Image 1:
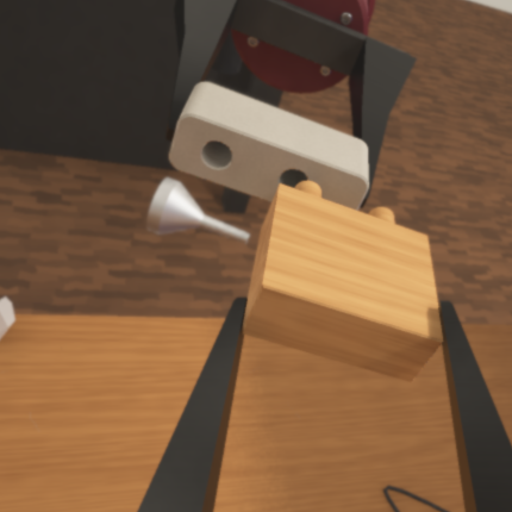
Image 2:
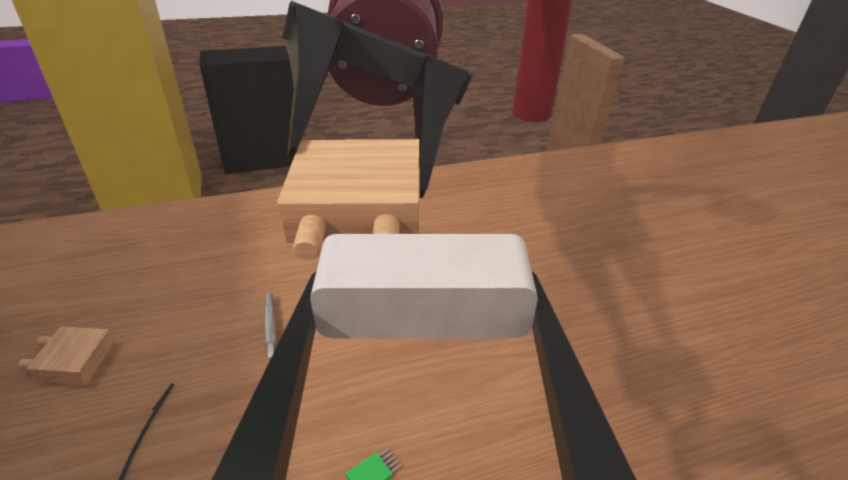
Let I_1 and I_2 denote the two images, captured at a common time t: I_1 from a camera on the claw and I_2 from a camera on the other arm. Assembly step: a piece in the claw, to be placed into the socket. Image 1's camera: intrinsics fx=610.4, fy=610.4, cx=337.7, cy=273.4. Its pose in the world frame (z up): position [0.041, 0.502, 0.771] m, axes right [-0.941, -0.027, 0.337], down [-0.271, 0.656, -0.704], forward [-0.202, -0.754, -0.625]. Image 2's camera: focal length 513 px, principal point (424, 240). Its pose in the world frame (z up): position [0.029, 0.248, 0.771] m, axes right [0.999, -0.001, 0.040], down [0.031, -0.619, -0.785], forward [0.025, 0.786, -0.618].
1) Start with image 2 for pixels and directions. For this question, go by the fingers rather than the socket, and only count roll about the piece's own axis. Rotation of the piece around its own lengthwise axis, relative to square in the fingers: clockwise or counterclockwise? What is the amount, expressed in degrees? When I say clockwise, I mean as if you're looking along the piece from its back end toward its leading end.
21.9° clockwise
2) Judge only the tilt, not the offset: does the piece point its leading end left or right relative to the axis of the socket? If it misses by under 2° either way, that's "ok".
ok
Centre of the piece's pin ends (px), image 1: (344, 204)
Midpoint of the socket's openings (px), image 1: (255, 169)
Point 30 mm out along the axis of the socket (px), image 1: (240, 234)
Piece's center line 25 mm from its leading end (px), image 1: (343, 260)
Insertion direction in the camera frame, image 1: [0.02, -0.64, 0.76]
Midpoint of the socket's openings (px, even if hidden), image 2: (438, 258)
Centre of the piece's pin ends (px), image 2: (345, 251)
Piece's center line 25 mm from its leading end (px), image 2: (354, 200)
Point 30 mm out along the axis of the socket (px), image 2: (436, 197)
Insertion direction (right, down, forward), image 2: [0.00, 0.63, -0.78]
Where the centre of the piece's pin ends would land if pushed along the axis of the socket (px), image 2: (344, 257)
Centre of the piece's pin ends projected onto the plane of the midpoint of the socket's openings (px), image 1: (344, 199)
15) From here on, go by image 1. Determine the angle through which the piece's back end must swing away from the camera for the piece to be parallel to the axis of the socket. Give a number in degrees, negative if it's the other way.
-0.2
